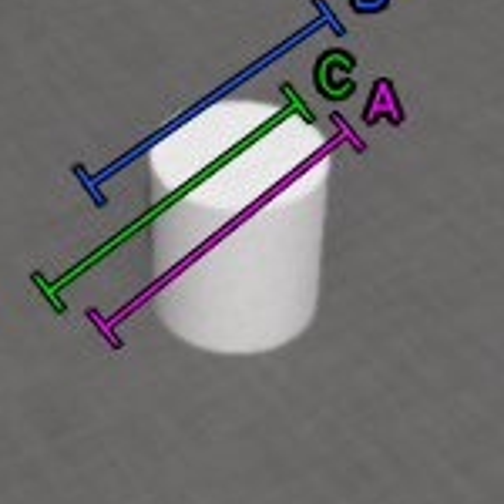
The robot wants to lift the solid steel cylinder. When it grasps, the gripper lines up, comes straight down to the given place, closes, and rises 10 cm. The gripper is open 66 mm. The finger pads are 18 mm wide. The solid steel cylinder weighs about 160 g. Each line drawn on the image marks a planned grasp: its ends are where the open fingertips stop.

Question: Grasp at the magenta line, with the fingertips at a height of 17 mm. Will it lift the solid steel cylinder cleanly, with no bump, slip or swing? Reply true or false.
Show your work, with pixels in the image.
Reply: Open fingertips: [104, 328] and [347, 131]
Way in: clear.
The fingers overlap it by 14 mm from their tips.
Width at the pads: 28 mm
Once gripped, the pads press on it head-on.
Weight: about 160 g
Center of mass: [236, 226], 0 mm horizontally from the middle of where it's gripped
The pads can hold that.
Answer: true
